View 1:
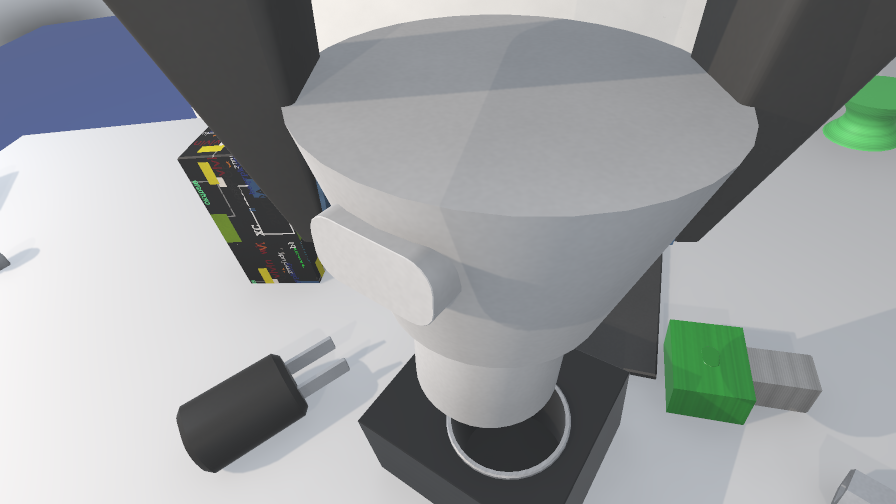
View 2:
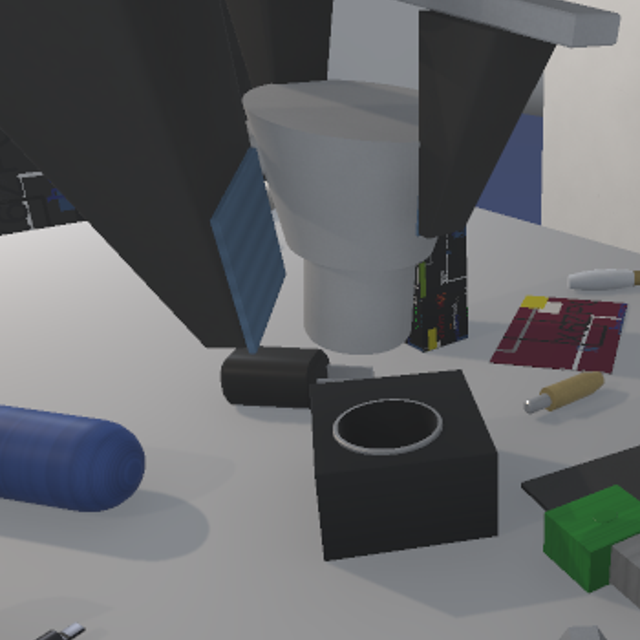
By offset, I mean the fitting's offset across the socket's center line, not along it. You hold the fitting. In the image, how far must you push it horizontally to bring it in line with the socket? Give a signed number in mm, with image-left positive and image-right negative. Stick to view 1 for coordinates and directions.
-3.5 mm

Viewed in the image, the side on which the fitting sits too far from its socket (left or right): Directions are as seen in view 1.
Left

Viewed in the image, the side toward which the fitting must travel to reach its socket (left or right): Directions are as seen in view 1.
Right

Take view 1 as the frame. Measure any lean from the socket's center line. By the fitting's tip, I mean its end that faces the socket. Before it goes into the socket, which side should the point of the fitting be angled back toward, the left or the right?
It should be angled back toward the right.

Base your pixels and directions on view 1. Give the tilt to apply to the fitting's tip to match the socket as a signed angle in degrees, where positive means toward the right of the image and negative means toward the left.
+8°

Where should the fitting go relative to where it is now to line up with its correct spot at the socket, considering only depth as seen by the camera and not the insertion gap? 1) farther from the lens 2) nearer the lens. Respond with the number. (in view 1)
1
